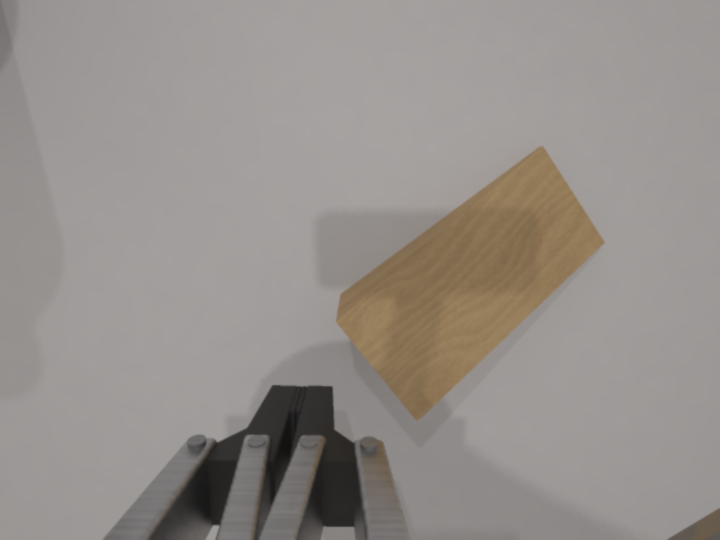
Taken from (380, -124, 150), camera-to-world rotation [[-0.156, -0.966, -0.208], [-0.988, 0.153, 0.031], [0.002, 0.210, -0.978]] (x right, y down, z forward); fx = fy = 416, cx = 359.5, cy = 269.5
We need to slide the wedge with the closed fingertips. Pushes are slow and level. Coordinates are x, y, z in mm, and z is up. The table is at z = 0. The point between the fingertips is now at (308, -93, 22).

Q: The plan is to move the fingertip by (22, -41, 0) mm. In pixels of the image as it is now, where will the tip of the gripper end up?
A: (413, 332)

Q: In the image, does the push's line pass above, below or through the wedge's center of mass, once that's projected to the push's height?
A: Through it

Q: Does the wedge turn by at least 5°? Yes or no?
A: No
